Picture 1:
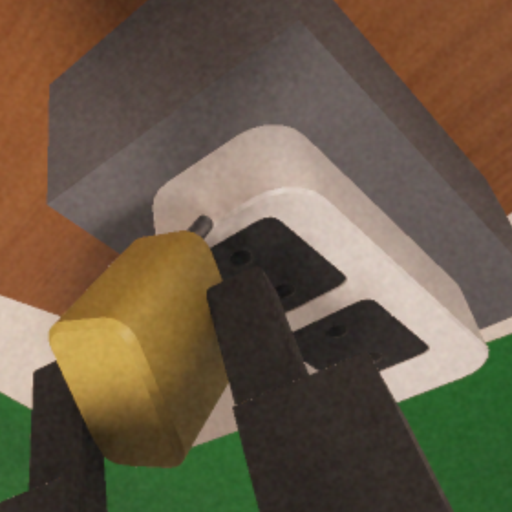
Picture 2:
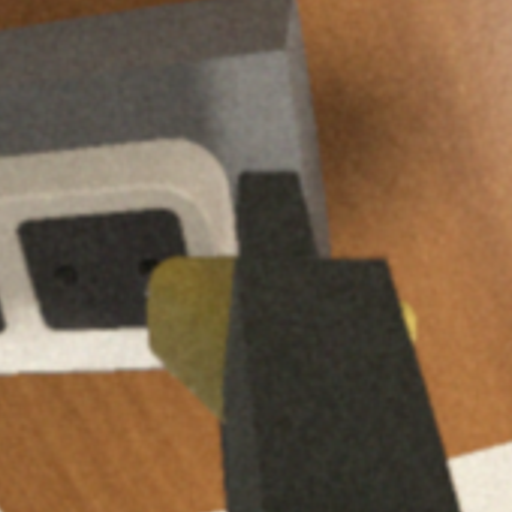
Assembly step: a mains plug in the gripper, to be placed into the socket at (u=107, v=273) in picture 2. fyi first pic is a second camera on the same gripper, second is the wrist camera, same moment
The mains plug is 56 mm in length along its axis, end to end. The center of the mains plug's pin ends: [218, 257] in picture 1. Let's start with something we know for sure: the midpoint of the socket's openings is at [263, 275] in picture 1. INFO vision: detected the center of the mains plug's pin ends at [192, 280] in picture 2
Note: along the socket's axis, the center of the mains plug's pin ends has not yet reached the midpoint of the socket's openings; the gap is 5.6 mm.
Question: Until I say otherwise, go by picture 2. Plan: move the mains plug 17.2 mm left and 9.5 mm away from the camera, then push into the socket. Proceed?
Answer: Not yet. Tilt the mains plug's back end 23° left and 26° away from the camera, pivoting on its tip. Turn it 14° counterclockwise, as seen from its back end. Then make that move, and push it straight in.
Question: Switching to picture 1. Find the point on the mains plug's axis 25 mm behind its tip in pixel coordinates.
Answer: [177, 312]
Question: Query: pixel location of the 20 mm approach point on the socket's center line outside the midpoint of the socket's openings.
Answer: [278, 340]
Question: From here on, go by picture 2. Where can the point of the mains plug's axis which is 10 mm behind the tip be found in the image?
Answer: [211, 292]
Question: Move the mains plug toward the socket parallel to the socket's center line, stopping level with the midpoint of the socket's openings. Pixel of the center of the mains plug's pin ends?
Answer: [196, 266]
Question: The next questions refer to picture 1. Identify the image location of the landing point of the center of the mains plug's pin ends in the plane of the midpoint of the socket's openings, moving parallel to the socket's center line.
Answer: [215, 240]
